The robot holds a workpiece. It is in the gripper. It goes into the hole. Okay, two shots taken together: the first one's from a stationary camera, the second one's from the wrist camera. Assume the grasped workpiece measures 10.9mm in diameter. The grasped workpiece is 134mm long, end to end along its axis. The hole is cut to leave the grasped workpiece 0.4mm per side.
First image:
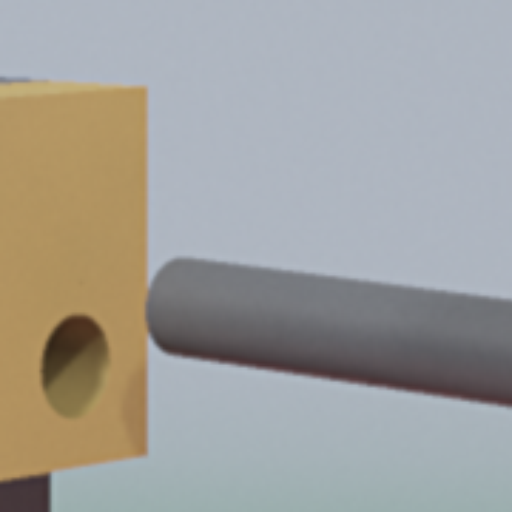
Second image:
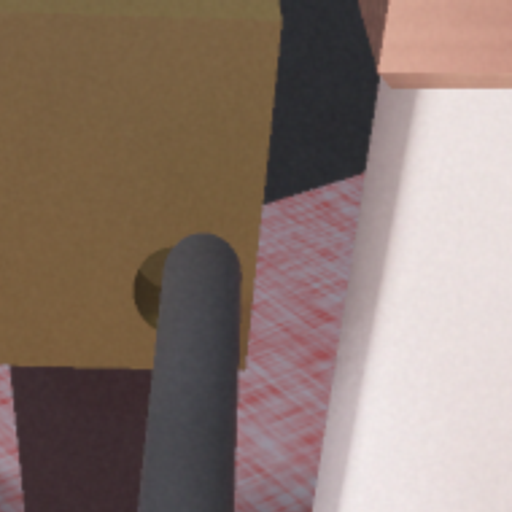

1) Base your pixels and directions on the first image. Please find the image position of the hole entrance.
(75, 366)
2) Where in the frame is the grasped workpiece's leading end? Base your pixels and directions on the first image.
(179, 306)
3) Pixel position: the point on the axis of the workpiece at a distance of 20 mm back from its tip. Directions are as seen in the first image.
(318, 326)
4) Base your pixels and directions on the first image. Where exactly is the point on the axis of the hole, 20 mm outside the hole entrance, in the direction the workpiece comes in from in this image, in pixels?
(217, 383)
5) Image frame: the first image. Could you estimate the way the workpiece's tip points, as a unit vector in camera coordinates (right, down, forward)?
[-0.63, -0.05, 0.77]
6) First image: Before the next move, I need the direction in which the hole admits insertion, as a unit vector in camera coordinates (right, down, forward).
[-0.68, -0.03, 0.73]
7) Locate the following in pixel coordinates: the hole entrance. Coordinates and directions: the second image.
(172, 291)
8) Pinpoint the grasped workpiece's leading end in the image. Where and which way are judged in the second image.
(202, 278)
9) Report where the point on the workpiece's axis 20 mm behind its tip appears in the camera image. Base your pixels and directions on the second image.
(196, 361)
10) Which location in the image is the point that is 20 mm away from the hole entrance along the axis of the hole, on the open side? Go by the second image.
(173, 366)
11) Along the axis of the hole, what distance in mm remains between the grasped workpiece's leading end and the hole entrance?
11.7 mm
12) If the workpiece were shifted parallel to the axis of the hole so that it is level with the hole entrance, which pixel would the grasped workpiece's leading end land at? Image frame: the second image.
(200, 236)
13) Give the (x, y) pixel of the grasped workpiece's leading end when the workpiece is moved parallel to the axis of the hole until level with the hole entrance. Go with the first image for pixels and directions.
(98, 297)
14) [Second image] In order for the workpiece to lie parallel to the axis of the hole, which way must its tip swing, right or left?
left
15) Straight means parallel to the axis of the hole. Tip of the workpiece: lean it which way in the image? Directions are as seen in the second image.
Left
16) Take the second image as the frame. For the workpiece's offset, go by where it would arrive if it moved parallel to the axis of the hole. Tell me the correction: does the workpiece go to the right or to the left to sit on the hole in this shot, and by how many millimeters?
To the left, 4.4 millimeters
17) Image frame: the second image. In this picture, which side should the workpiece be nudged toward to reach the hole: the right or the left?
It should be nudged toward the left.
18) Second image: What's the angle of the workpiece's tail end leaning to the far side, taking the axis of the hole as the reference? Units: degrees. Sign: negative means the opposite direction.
1
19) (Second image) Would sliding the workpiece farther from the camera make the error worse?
No
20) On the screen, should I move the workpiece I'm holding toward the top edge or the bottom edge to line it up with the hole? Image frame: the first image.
bottom
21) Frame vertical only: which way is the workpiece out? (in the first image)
Toward the top
